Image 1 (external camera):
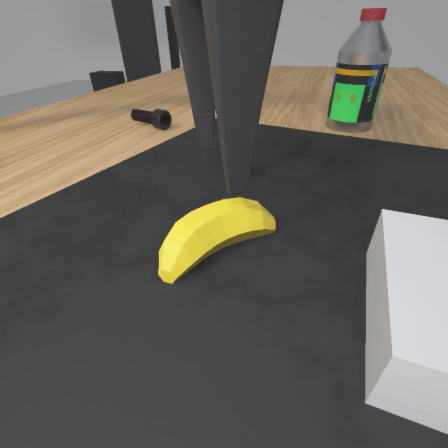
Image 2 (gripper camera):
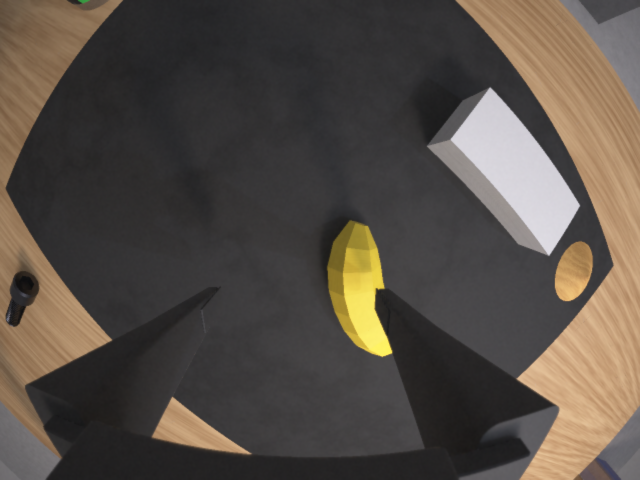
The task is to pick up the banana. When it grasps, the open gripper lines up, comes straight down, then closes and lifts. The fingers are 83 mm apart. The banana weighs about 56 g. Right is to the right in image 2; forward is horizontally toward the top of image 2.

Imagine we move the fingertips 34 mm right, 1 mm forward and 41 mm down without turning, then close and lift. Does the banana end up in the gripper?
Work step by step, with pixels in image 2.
Open fingertips: (290, 273) and (412, 272)
Their height above the table: 4 mm
Way in: clear.
The fingers overlap it by 26 mm from their tips.
Width at the pads: 35 mm
Once gripped, the pads press on it about 10° from head-on.
Weight: about 56 g
Center of mass: (364, 300), 14 mm horizontally from the middle of where it's gripped
The pads can hold that.
Answer: Yes.
